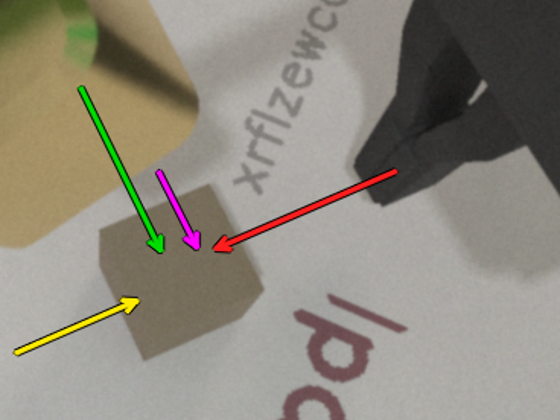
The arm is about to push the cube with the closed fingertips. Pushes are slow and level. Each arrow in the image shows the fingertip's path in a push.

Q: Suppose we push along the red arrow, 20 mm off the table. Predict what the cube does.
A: It slides along with almost no turn.
